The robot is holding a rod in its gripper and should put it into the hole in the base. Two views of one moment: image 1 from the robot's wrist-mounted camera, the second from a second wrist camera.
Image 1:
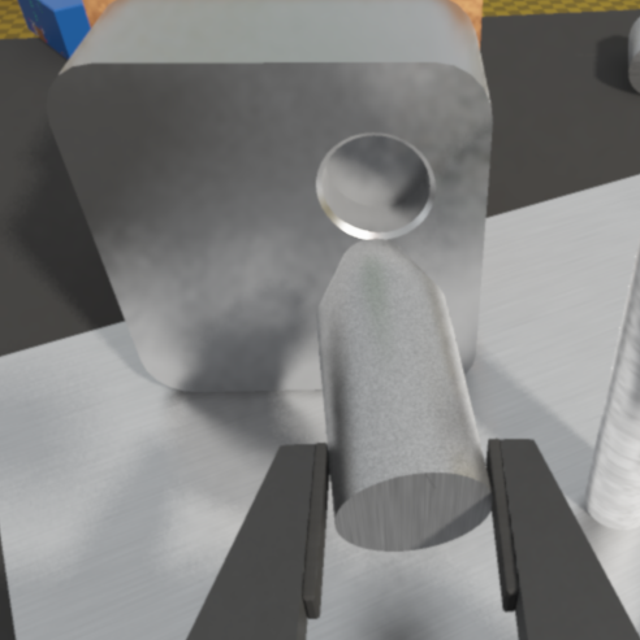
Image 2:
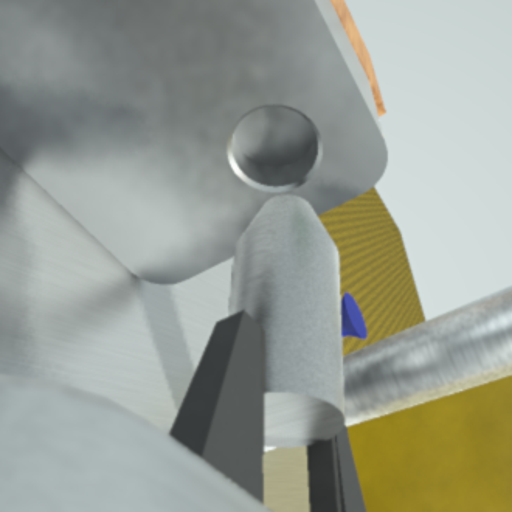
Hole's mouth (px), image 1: (376, 189)
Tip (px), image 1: (373, 263)
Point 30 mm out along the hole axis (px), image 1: (374, 275)
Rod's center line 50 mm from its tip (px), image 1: (413, 503)
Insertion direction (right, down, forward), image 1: [-0.05, -0.74, 0.68]
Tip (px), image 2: (287, 214)
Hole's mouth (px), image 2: (275, 151)
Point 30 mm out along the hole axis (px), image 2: (275, 218)
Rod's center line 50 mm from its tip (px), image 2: (282, 413)
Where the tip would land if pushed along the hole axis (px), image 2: (285, 145)
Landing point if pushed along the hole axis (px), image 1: (375, 176)

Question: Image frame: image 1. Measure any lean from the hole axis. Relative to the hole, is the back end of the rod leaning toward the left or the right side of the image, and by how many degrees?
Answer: Toward the right side, 7 degrees

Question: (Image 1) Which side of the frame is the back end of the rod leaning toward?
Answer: Right

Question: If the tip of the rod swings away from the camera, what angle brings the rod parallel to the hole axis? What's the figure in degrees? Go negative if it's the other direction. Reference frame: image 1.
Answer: +6

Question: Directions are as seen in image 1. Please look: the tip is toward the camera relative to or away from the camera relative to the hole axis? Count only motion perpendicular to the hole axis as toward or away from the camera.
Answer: Toward

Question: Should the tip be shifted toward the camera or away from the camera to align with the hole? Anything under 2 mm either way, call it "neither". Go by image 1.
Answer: Away
